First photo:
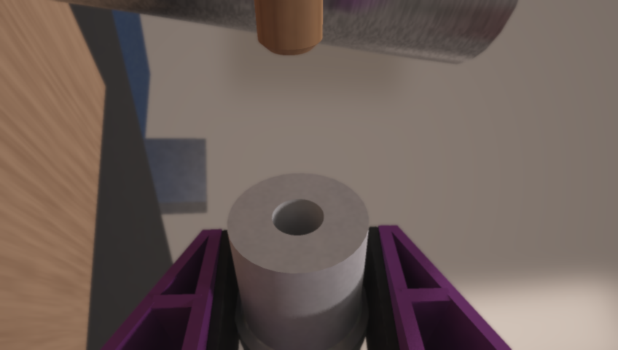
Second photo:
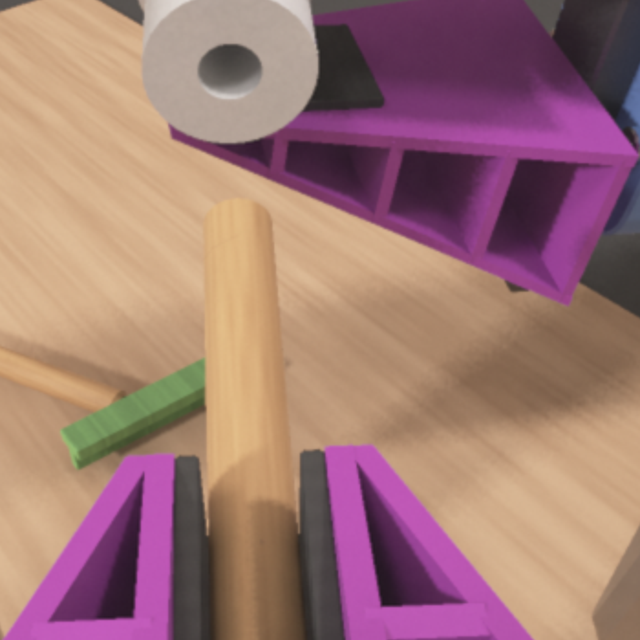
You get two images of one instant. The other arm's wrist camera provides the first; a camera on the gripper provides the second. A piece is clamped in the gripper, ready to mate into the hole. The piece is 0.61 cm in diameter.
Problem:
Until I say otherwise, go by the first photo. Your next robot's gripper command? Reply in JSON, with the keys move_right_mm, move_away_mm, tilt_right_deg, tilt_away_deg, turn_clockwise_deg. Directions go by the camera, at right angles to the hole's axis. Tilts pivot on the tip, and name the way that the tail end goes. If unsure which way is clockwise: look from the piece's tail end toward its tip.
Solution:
{"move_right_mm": 0.0, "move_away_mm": 0.0, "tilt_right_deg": 0, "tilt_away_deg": 0, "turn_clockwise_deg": 0}
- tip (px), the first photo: (290, 46)
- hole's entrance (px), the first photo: (298, 216)
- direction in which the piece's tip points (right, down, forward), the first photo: [0.02, 0.78, 0.63]
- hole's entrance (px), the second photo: (229, 72)
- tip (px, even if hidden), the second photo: (237, 218)
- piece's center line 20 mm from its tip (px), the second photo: (246, 397)
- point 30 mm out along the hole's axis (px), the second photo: (239, 279)
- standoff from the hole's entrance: 22.3 mm
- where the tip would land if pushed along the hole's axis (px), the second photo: (230, 72)
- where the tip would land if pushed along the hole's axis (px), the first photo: (297, 216)
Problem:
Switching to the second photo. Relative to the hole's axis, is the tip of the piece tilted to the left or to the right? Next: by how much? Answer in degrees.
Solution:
0 deg
